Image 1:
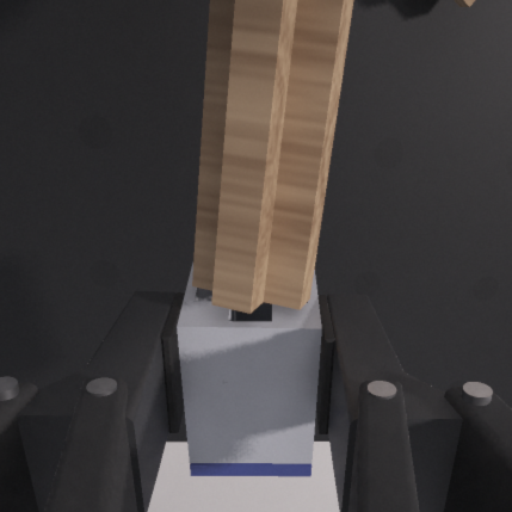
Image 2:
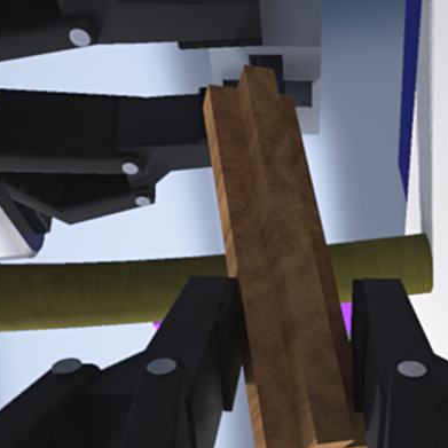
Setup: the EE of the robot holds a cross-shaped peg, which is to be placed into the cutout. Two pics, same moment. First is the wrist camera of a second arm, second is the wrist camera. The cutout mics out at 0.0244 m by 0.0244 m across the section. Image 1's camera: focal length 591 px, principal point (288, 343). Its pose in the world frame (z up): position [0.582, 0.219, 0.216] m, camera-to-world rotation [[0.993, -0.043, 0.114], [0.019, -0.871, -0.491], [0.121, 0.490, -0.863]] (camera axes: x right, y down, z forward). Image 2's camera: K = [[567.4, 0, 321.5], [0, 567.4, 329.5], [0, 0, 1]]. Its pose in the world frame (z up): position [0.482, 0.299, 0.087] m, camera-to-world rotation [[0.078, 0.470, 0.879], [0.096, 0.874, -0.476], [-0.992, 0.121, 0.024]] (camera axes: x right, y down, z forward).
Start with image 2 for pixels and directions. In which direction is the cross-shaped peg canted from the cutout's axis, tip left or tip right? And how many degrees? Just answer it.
left, 12°

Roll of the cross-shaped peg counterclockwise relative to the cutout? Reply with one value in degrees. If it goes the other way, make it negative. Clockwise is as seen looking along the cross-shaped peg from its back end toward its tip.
-19

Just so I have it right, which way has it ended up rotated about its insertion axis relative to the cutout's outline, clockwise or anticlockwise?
Clockwise

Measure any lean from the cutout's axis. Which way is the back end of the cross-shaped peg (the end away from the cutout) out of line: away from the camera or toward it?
Away from the camera

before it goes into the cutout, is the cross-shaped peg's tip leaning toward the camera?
yes

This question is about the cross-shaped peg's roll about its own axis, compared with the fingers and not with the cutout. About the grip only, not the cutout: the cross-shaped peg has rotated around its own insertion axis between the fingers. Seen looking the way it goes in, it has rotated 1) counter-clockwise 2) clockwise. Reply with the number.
2

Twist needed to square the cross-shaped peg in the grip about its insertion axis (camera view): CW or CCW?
CCW
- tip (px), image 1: (251, 292)
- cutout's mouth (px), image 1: (251, 291)
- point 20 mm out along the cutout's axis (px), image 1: (251, 205)
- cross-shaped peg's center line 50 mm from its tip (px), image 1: (279, 25)
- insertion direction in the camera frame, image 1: [-0.03, 0.82, 0.57]
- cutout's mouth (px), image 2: (268, 93)
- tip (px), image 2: (248, 101)
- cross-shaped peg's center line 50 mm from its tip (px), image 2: (278, 256)
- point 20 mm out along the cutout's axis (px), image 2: (265, 146)
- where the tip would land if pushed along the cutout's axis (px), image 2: (248, 93)
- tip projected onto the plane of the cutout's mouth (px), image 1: (251, 304)
